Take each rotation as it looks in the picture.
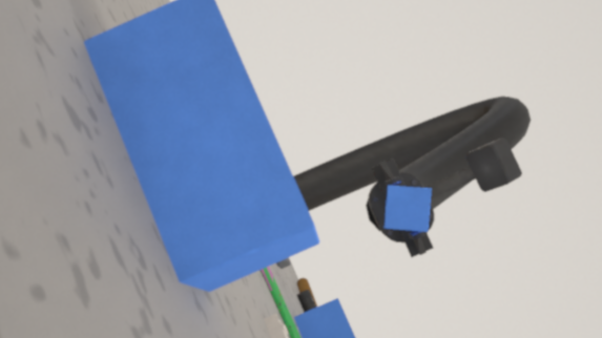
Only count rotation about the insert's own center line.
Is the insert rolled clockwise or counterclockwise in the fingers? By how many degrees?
clockwise, 28 deg
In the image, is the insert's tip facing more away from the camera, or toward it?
toward
